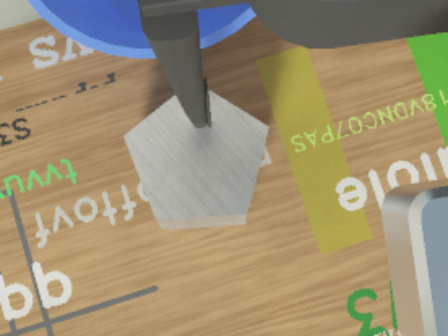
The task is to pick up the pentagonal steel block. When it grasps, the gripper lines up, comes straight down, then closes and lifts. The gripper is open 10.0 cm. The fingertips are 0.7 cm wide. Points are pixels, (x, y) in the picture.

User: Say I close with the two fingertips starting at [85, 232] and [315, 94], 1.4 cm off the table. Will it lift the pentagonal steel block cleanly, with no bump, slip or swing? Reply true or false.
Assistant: true
